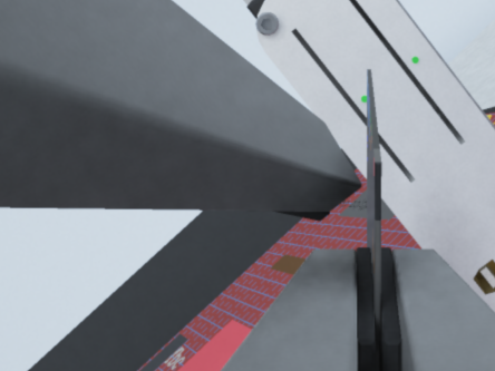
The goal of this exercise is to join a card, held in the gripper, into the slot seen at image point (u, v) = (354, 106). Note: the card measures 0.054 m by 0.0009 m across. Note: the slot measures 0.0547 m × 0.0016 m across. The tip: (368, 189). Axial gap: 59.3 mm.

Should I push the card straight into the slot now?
No. Swing the card's rear end 3° right, pivoting on its tip. Roll it 38° counterclockwise, as seen from its rear end. Move the card 7.8 mm up in the image. Then slide it straight in.
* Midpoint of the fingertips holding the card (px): (373, 283)
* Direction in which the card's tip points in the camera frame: [0.00, -0.17, 0.99]
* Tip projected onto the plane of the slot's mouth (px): (355, 134)
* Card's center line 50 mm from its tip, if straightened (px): (386, 266)
